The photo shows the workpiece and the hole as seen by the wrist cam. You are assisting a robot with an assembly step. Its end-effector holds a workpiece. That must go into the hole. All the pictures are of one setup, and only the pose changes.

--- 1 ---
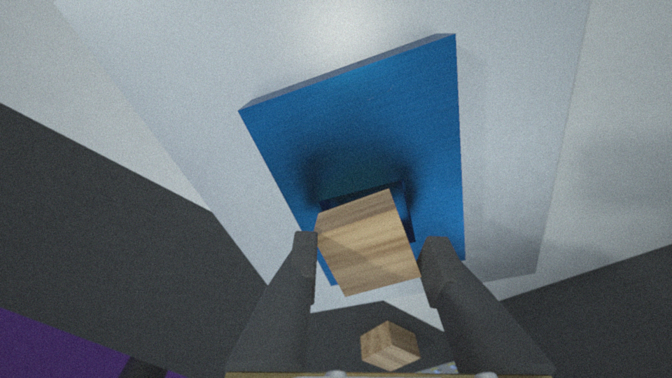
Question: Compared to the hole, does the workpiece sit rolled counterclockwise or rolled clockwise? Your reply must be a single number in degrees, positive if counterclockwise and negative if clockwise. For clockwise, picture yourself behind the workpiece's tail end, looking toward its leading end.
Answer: 6

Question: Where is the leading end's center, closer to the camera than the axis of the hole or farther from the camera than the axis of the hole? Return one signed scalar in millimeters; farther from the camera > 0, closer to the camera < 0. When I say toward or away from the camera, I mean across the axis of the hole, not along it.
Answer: 2

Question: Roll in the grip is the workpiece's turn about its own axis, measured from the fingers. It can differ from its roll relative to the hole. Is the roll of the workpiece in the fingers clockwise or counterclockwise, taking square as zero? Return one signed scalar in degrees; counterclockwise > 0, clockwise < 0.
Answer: 27
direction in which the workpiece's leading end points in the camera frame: [0.06, -0.40, 0.92]
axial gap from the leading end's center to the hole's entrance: 4 mm

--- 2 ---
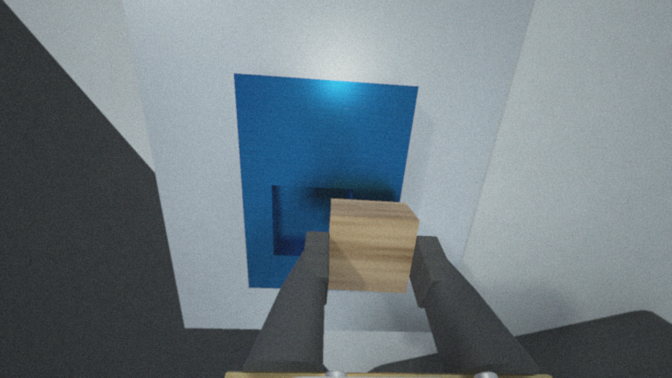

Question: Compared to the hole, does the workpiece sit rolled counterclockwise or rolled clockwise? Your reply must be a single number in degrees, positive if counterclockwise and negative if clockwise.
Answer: 0

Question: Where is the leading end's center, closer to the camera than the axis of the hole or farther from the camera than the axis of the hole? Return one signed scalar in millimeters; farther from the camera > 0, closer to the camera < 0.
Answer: 4

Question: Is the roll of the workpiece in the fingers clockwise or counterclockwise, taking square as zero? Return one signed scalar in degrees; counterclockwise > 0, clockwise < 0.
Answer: 0
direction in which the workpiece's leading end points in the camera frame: [0.00, -0.31, 0.95]
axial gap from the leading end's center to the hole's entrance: 9 mm

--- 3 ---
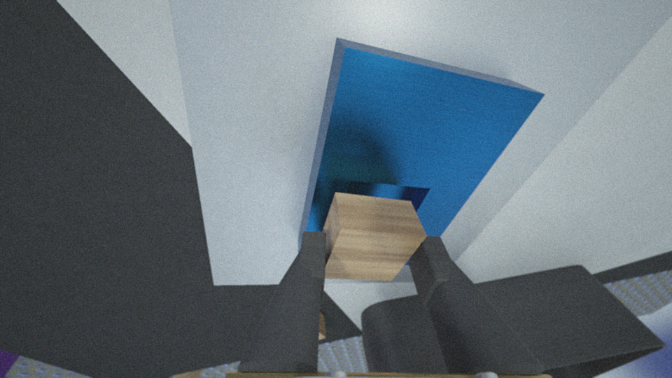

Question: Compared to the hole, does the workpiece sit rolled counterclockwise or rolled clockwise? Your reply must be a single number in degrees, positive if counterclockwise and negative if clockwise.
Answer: -1

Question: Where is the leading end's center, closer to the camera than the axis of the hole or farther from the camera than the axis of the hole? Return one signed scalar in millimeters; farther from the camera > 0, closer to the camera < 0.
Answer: -4

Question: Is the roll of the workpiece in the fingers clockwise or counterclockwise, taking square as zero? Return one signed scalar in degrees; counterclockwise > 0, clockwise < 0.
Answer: -10
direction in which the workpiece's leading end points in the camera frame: [-0.10, -0.67, 0.73]
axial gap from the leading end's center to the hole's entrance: 5 mm

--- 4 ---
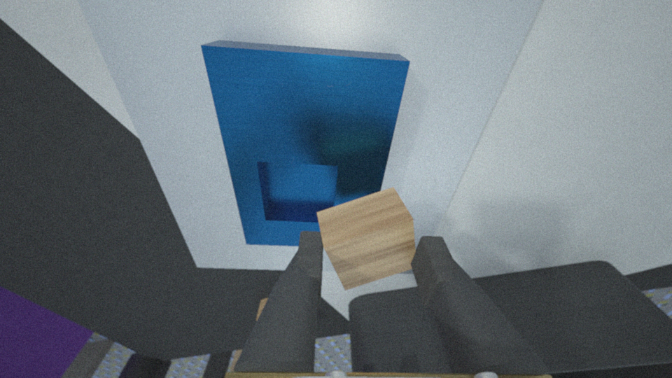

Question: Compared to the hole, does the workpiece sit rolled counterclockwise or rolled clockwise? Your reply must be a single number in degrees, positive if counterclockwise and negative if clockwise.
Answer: 19

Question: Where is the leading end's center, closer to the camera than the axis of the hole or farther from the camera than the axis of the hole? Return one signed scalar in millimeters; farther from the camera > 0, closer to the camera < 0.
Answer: 1

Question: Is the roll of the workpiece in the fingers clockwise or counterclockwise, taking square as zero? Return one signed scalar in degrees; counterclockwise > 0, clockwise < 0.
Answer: 19
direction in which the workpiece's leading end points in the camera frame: [-0.19, -0.62, 0.76]
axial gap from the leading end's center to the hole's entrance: 22 mm

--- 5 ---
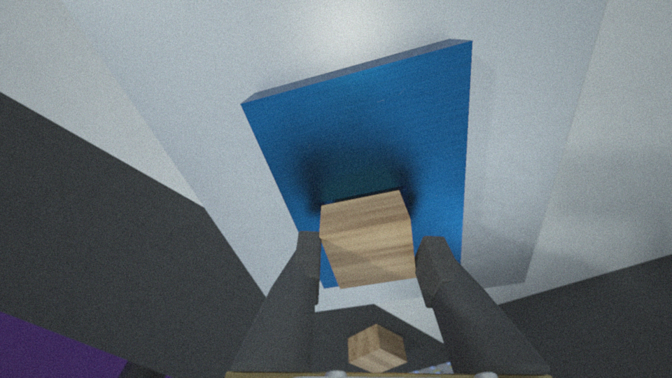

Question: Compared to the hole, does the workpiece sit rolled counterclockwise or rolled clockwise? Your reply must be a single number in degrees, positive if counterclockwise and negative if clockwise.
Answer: 0

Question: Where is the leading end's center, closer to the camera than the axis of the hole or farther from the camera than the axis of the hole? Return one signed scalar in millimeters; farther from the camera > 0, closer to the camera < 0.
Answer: -1

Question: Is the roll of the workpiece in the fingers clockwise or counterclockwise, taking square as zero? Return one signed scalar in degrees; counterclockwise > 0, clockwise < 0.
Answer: 18
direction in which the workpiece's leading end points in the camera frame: [0.00, -0.55, 0.83]
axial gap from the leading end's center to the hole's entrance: 0 mm

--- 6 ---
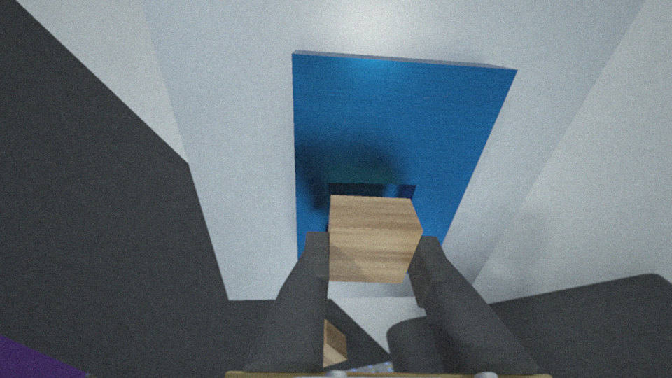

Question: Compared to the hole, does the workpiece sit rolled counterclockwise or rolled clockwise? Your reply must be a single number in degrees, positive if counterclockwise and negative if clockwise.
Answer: 0

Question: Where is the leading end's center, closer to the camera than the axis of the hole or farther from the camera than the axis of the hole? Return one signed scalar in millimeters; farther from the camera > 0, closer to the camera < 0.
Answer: 1

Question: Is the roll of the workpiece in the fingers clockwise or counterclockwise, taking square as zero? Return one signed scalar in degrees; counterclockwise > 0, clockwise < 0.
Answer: 0
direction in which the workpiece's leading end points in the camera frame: [-0.01, -0.60, 0.80]
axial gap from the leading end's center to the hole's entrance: 3 mm

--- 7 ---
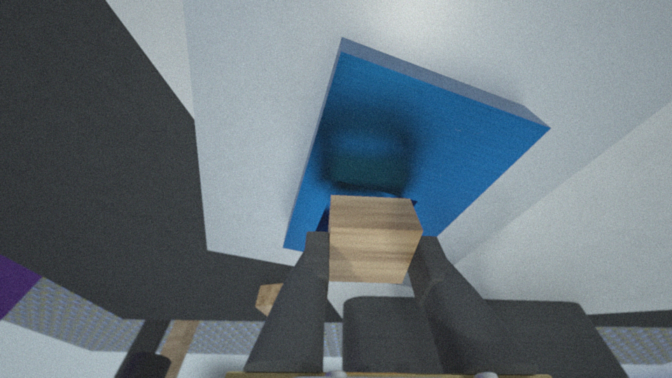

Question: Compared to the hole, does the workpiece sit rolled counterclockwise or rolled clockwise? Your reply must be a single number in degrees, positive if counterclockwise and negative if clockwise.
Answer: 14

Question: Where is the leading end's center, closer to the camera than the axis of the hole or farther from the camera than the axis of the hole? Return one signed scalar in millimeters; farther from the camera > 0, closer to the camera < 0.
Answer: -2

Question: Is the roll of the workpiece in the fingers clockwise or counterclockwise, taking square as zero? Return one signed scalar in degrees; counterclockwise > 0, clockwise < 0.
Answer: 0
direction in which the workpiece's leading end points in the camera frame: [-0.01, -0.60, 0.80]
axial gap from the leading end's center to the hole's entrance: 7 mm

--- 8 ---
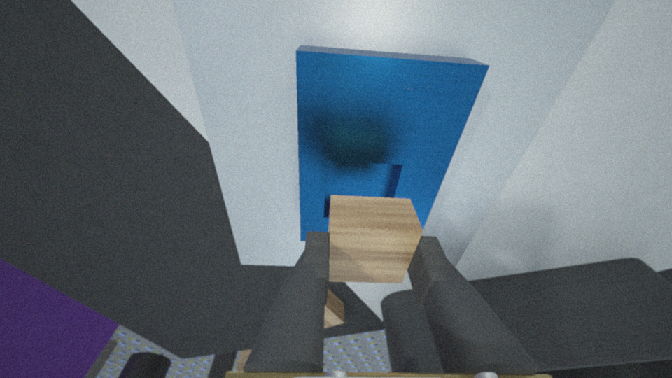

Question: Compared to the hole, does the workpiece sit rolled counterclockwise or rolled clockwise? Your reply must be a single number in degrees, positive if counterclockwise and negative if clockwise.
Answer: 0

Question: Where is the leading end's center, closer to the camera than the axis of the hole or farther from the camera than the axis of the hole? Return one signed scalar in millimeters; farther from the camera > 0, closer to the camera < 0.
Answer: 0

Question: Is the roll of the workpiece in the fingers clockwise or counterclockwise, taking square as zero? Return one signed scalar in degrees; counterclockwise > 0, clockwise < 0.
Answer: 0
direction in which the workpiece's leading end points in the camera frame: [-0.01, -0.60, 0.80]
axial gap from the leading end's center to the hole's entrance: 26 mm
